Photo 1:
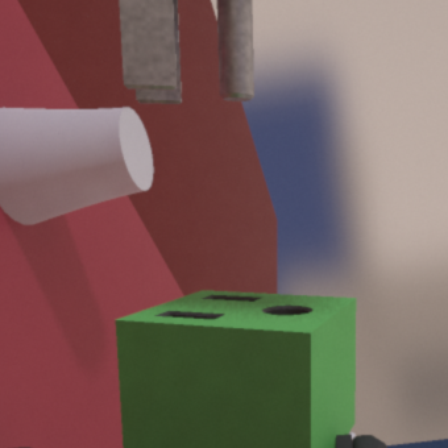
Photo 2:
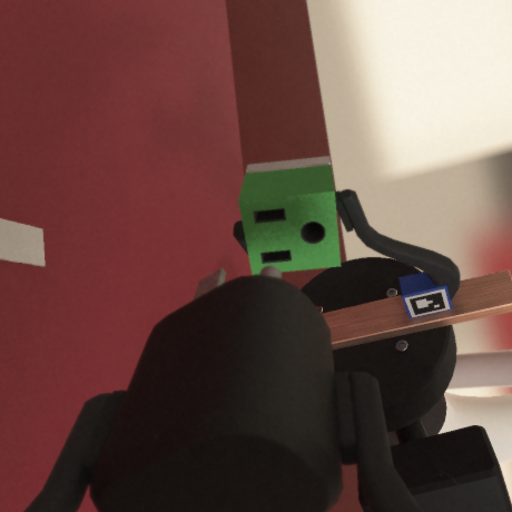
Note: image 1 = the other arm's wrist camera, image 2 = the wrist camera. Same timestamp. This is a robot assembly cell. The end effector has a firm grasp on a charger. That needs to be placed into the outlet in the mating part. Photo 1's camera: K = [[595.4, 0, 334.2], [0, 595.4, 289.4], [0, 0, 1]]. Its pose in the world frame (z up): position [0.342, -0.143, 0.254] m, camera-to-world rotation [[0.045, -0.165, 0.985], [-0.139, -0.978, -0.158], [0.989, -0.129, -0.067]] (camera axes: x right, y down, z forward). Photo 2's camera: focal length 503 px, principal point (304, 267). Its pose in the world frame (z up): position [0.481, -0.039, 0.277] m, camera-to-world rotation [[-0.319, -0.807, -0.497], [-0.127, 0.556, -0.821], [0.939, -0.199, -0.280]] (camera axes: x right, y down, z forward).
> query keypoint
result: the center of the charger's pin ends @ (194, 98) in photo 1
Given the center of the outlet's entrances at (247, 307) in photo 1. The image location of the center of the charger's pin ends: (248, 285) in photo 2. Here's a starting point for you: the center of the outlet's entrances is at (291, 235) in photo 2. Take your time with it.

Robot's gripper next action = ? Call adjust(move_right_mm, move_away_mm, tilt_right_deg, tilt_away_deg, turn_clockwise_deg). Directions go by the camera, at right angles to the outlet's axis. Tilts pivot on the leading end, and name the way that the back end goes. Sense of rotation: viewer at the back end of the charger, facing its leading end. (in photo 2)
adjust(9.2, 1.3, 0, 0, 27)
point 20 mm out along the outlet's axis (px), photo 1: (243, 158)
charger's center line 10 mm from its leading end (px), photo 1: (191, 21)
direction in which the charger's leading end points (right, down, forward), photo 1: [0.00, 0.99, 0.17]
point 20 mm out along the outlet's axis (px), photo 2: (290, 274)
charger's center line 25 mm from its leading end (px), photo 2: (236, 363)
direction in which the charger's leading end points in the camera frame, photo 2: [-0.01, -0.52, 0.85]
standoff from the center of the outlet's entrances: 28.4 mm
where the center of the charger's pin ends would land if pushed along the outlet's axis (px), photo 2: (258, 227)
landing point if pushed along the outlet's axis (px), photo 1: (201, 300)
